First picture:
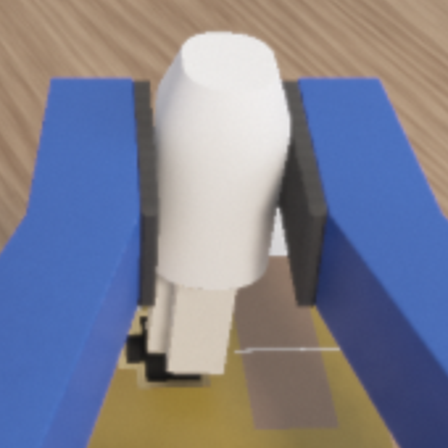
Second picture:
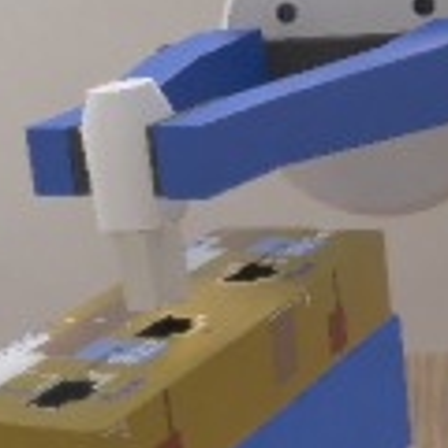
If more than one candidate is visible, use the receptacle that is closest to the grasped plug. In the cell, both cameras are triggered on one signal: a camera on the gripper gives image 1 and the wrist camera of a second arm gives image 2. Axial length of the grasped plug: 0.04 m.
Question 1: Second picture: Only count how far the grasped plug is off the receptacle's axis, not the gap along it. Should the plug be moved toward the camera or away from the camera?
toward the camera
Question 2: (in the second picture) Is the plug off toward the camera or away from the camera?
away from the camera
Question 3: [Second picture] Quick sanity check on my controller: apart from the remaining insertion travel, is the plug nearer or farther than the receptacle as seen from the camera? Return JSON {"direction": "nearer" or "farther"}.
{"direction": "farther"}
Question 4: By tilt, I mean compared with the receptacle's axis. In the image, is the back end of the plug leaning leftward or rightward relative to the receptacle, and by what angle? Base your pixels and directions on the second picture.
Leftward, 3°
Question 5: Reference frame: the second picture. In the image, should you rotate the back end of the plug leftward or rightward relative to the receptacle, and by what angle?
Rightward, 3°
